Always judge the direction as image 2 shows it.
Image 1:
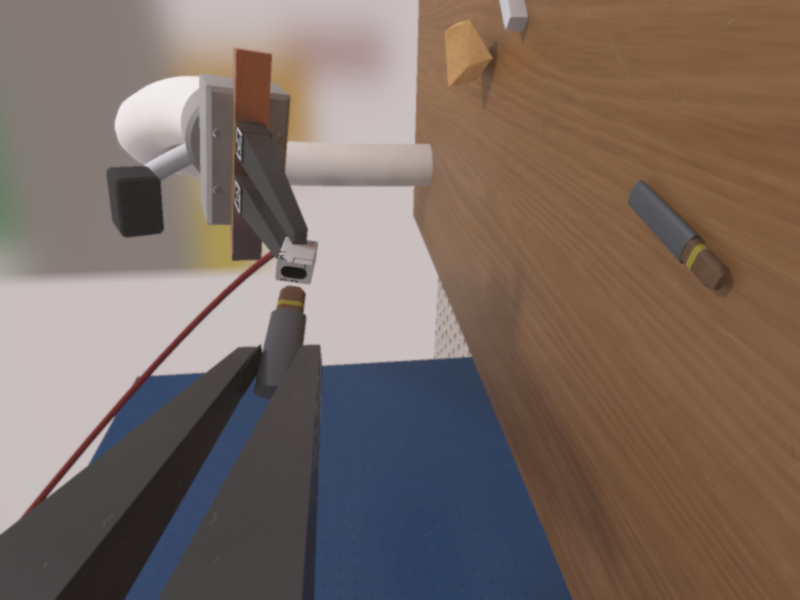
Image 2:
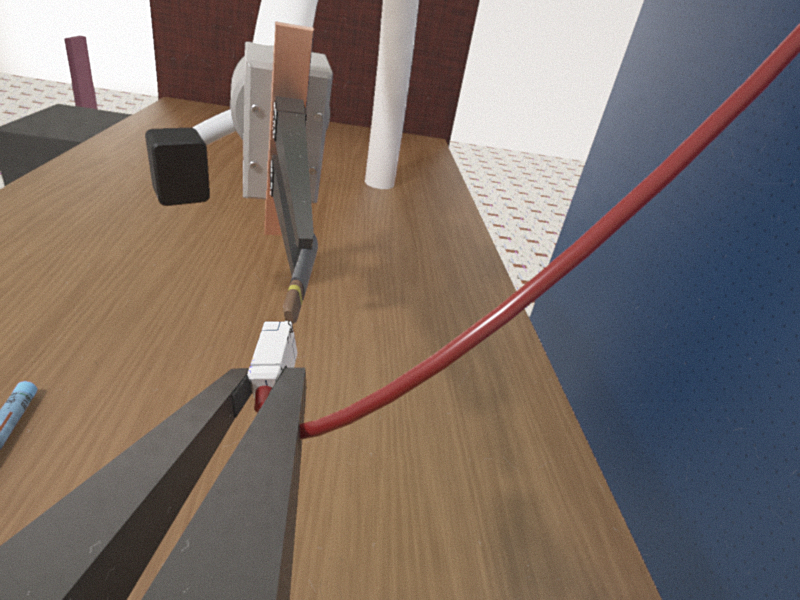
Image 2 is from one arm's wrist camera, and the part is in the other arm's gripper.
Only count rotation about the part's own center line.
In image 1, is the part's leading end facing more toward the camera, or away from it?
Away

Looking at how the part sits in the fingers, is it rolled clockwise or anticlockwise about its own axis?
Anticlockwise
